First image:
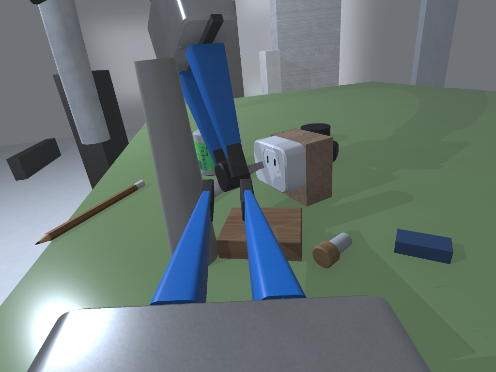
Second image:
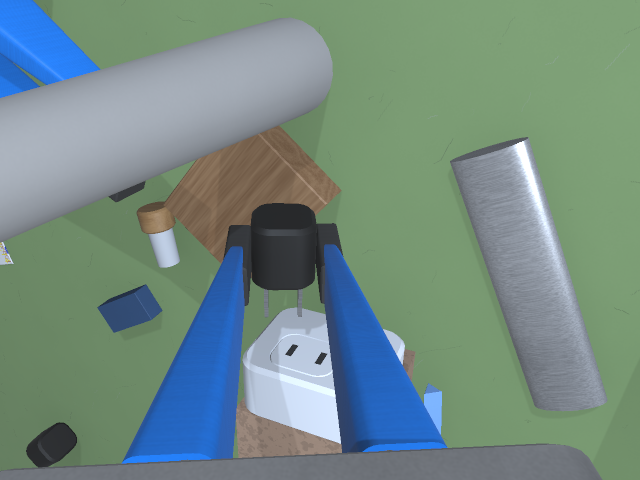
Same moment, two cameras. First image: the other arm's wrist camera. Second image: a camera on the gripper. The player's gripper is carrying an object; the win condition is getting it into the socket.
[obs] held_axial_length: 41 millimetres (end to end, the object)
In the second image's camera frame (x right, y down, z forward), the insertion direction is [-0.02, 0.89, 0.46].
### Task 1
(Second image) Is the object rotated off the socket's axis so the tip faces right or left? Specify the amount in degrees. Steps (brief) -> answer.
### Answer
Tip at [283, 313]
30 mm back along its center line: [283, 243]
If it were straight, that would be at [282, 244]
The difference has a component of 1.0 px right
At about 2.78 px/mm, that's 1.0 / 2.78 = 0.4 mm
Its tail end leans asin(0.4 / 30) = 1° that way, so its tip points left
So: left, 1°
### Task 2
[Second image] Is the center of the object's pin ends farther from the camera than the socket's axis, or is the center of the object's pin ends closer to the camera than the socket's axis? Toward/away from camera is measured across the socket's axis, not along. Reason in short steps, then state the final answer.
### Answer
The second image: tip at [283, 313], socket at [306, 354]
The first image: tip at [260, 165], socket at [271, 160]
Let g be the gap along the axis, d the offset away from the second image's camera, and s the offset to the right in the second image
s ≈ -9.2 mm
In the second image it looks 15.4 mm out along the axis: 0.78 g + 0.63 d + 0.02 s = 15.4
In the first image it looks 1.6 mm across the axis (down is positive): 1.0 d + 0.04 s = 1.6
Solving: g = 18.4 mm, d = 2.0 mm
So: farther
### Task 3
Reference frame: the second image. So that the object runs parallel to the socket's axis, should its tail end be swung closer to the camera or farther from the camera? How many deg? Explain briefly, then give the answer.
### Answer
If it were straight, the object would be seen about 55° from end-on
It's seen about 56° from end-on
Its tail end leans 56 - 55 = 1° farther from the camera, so its tip points closer to the camera
So: closer, 1°
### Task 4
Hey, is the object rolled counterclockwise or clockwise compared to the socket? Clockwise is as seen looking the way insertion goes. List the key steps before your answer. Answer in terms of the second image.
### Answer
Across its tip, its midline runs from [264, 313] to [301, 312]
Matched to the socket, that would run from [266, 308] to [299, 317]
So it's rolled about 26° counterclockwise
So: counterclockwise
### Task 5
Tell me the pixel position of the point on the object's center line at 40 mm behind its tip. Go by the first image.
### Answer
[221, 177]
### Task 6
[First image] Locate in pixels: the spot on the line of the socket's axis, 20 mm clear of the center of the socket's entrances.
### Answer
[253, 165]
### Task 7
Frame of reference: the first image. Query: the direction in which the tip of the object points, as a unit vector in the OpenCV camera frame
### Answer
[0.87, -0.29, 0.40]
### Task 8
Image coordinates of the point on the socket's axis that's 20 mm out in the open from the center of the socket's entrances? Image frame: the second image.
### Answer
[306, 312]
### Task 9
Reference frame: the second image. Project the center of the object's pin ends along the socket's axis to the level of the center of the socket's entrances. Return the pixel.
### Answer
[283, 351]
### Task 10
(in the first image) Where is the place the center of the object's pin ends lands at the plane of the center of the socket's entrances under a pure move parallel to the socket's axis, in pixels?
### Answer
[276, 161]
